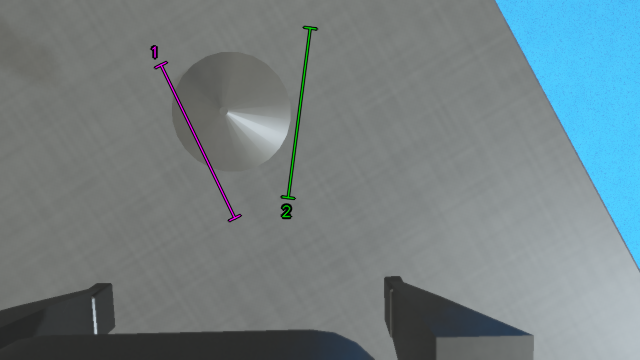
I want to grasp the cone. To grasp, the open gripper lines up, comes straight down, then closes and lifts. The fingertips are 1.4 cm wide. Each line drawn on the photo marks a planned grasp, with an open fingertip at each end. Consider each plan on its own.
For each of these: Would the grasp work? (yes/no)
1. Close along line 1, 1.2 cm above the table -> no
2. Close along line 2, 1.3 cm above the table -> no
